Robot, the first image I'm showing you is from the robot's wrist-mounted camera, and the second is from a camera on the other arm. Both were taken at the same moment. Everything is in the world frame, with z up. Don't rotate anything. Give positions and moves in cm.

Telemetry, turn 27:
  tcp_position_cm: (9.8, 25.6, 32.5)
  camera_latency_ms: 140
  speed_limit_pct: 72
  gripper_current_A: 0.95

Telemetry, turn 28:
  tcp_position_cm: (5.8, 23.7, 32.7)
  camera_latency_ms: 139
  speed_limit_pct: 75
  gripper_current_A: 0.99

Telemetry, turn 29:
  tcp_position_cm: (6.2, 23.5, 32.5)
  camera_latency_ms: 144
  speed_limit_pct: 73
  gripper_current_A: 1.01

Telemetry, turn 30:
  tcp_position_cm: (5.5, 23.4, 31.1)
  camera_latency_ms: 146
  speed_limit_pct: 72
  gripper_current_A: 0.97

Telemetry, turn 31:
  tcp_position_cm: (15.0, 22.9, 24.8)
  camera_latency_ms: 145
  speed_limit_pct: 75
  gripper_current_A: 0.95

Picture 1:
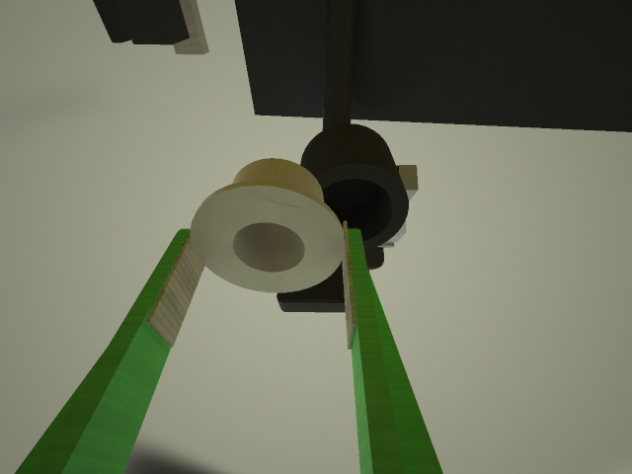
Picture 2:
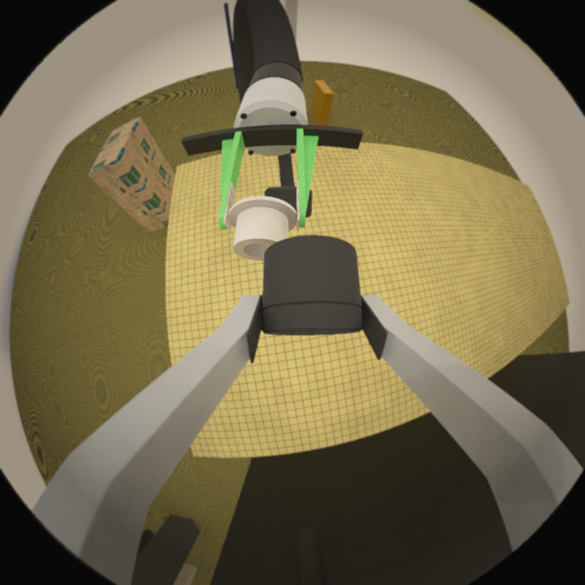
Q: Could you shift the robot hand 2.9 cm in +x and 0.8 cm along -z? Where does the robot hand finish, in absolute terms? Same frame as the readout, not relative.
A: (17.9, 22.9, 24.0)

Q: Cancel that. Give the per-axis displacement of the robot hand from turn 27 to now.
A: (5.2, -2.7, -7.7)
